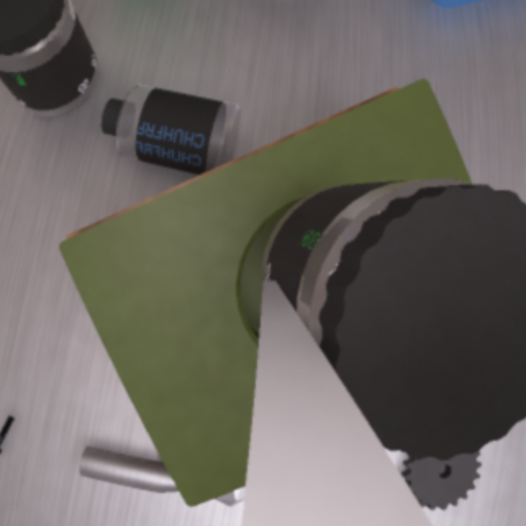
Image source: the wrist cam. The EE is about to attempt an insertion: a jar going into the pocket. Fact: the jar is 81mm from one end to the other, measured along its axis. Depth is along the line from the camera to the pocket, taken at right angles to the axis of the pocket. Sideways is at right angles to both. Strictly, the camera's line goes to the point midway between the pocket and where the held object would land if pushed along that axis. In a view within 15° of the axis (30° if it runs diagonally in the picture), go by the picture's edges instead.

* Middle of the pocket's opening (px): (326, 285)
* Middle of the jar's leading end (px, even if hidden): (345, 271)
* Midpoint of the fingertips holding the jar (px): (377, 285)
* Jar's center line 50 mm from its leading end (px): (406, 300)
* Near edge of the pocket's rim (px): (248, 253)
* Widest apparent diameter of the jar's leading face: 159 px
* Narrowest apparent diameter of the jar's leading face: 147 px
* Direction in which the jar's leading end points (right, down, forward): [0.02, 0.02, 1.00]
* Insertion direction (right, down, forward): [0.00, 0.05, 1.00]
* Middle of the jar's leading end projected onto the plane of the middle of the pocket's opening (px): (325, 264)

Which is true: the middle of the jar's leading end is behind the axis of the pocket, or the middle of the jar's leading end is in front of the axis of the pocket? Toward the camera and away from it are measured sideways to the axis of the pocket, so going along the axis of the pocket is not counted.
In front

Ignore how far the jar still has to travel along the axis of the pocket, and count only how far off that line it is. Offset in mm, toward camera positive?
3 mm

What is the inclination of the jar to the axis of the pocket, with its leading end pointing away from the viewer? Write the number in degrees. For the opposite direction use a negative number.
0

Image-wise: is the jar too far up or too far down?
Too far up

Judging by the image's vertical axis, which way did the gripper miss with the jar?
Up

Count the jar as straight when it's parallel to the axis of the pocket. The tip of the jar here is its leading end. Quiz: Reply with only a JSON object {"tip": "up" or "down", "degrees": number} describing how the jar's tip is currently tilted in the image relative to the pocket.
{"tip": "up", "degrees": 2}
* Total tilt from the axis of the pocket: 2 degrees
